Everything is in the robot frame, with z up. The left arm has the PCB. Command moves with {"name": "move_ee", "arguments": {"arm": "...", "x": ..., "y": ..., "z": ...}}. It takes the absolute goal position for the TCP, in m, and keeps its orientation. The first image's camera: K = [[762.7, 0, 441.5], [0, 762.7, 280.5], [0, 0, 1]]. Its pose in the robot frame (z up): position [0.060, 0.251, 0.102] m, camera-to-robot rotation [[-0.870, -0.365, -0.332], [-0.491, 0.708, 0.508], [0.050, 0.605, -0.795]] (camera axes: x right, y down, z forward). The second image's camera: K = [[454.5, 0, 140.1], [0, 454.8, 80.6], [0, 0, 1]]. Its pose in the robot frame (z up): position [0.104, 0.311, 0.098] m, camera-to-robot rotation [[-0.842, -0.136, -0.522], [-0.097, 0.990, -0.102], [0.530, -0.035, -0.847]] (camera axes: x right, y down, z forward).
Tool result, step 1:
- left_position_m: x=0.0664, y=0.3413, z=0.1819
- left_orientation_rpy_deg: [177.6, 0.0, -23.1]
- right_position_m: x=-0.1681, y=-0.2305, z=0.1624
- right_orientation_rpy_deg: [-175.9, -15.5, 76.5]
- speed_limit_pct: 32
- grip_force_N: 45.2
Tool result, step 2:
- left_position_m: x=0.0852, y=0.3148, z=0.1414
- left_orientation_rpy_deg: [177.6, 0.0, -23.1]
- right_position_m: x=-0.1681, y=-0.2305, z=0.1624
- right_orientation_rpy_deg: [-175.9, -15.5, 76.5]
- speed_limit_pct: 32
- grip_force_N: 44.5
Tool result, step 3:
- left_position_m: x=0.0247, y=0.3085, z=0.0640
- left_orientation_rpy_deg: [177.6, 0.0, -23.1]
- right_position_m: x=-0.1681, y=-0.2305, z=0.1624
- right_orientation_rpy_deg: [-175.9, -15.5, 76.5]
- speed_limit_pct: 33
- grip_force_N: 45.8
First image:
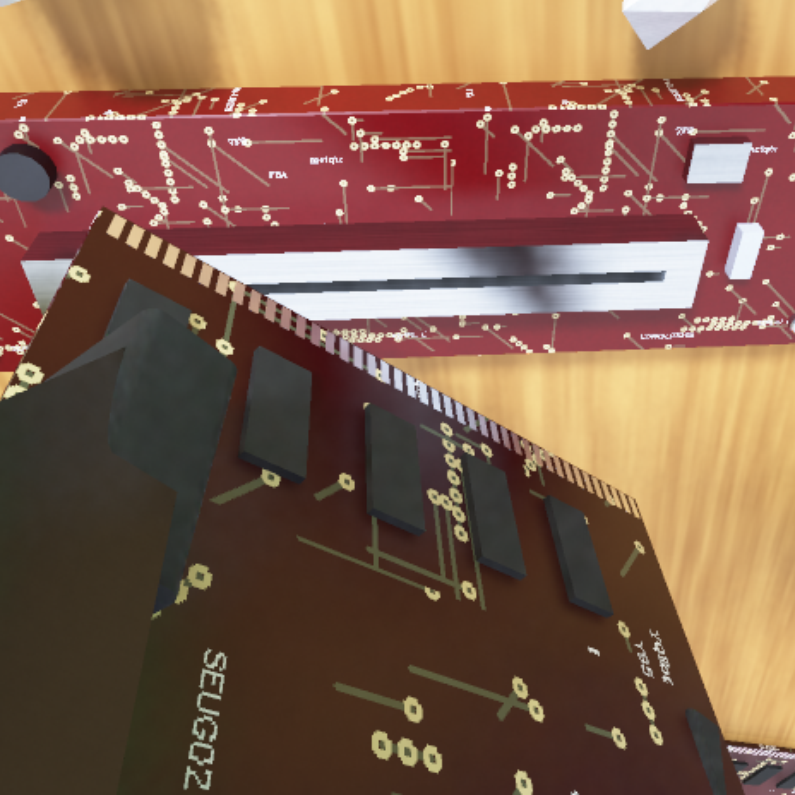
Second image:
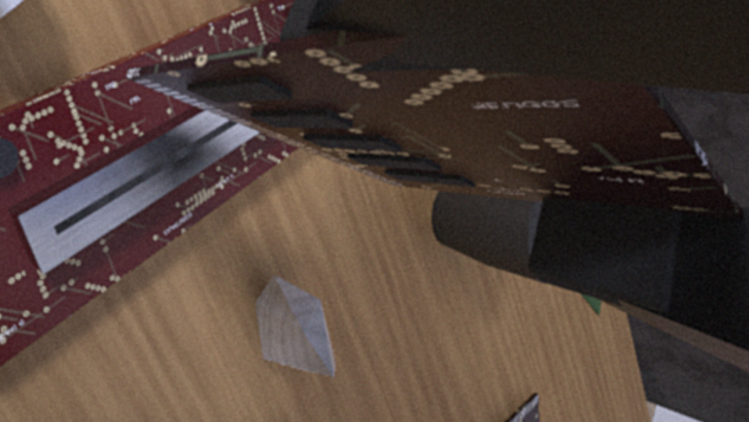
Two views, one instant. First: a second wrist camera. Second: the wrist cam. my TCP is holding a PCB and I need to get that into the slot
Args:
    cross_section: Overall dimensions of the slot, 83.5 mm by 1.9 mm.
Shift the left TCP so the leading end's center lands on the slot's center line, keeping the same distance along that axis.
{"name": "move_ee", "arguments": {"arm": "left", "x": 0.0308, "y": 0.3090, "z": 0.0640}}
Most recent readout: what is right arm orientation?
[-175.9, -15.5, 76.5]
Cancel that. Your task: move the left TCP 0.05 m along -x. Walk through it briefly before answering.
Now at x=0.0247, y=0.3085, z=0.0640
Move by x=-0.0500, y=0.0000, z=0.0000
x: 0.0247 - 0.0500 = -0.0253
y: 0.3085 + 0.0000 = 0.3085
z: 0.0640 + 0.0000 = 0.0640
Answer: {"name": "move_ee", "arguments": {"arm": "left", "x": -0.0253, "y": 0.3085, "z": 0.0640}}
